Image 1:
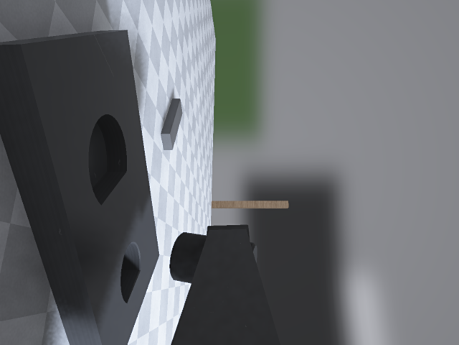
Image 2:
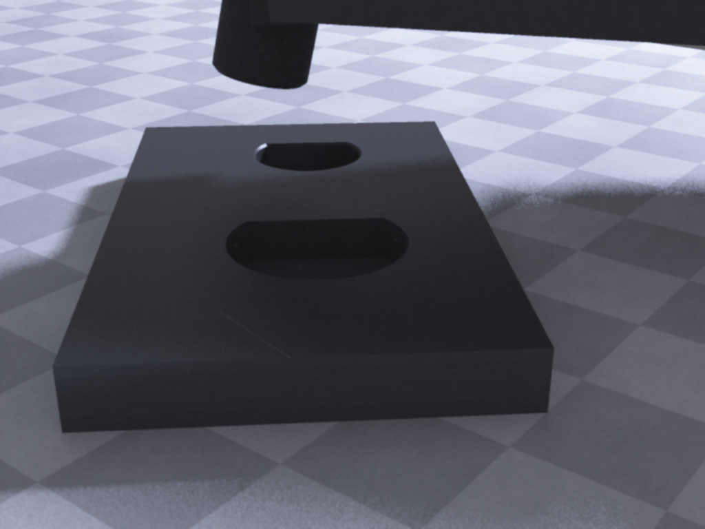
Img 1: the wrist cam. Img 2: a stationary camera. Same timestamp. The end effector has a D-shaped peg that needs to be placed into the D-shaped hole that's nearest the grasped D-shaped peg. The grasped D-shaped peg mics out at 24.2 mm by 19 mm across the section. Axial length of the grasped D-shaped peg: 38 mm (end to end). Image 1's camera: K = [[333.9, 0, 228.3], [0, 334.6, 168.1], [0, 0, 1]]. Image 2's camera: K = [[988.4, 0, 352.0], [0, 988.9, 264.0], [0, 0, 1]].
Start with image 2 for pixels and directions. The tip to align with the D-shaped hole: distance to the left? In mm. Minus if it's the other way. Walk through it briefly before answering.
Tip at (259, 76), D-shaped hole at (307, 153)
Gap along the axis ≈ 20.4 mm
Pushed straight in, it lands at (262, 154)
Its miss has a component of 45.3 px to the left
Scale that way ≈ 3.87 px/mm
Offset = 45.3 / 3.87 = 11.7 mm
Answer: -11.7

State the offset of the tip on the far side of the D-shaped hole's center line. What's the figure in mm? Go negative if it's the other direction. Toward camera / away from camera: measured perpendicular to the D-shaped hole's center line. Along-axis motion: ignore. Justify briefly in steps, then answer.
Image 2: tip at (259, 76), D-shaped hole at (307, 153)
Image 1: tip at (178, 255), D-shaped hole at (131, 271)
Let g be the gap along the axis, d the offset away from image 2's camera, and s the offset to the right in image 2
s ≈ -11.7 mm
In image 2 it looks 19.2 mm out along the axis: 0.95 g + 0.31 d + 0.01 s = 19.2
In image 1 it looks -8.1 mm across the axis (down is positive): 0.74 d + 0.67 s = -8.1
Solving: g = 20.4 mm, d = -0.4 mm
Answer: -0.4

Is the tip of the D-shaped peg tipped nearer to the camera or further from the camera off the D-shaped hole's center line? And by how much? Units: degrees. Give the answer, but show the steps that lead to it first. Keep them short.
Tip at (259, 76)
10 mm back along its center line: (266, 36)
If it were straight, that would be at (257, 36)
The difference has a component of 0.2 px further from the camera
At about 0.85 px/mm, that's 0.2 / 0.85 = 0.2 mm
Its rear end leans asin(0.2 / 10) = 1° that way, so its tip points nearer to the camera
Answer: 1 deg nearer

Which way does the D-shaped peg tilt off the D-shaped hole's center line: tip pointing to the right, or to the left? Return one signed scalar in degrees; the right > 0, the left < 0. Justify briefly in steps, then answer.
Tip at (259, 76)
10 mm back along its center line: (266, 36)
If it were straight, that would be at (257, 36)
The difference has a component of 8.5 px to the right
At about 4.09 px/mm, that's 8.5 / 4.09 = 2.1 mm
Its rear end leans asin(2.1 / 10) = 12° that way, so its tip points to the left
Answer: -12

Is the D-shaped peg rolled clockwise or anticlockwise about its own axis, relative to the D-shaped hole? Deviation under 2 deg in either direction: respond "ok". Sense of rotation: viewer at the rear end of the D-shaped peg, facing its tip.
ok
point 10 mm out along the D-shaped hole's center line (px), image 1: (152, 272)
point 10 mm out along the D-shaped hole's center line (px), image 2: (307, 115)
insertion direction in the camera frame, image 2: [0.00, 0.91, 0.42]
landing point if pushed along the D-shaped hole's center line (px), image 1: (138, 255)

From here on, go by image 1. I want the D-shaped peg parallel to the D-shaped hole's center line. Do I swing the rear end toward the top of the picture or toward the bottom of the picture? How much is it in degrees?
9 deg up

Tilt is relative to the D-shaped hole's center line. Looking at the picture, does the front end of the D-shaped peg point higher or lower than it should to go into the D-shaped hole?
higher
